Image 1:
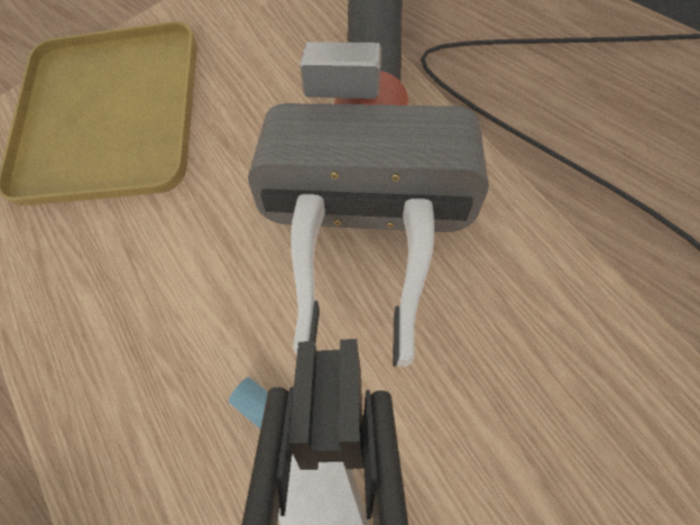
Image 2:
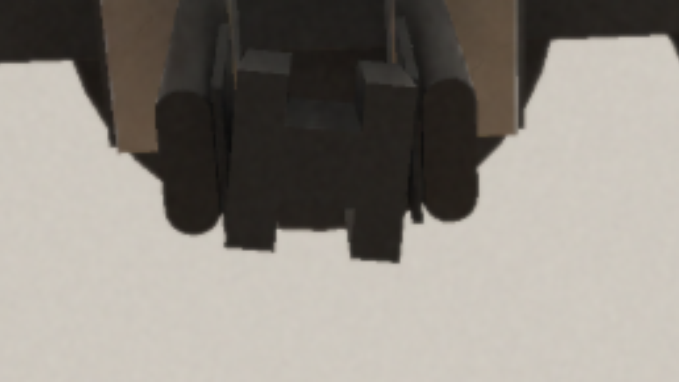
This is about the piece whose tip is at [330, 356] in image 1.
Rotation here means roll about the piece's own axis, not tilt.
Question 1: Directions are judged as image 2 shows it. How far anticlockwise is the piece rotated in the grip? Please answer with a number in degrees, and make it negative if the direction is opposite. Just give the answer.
-8
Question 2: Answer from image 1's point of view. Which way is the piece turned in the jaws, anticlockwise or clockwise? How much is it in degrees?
8° anticlockwise
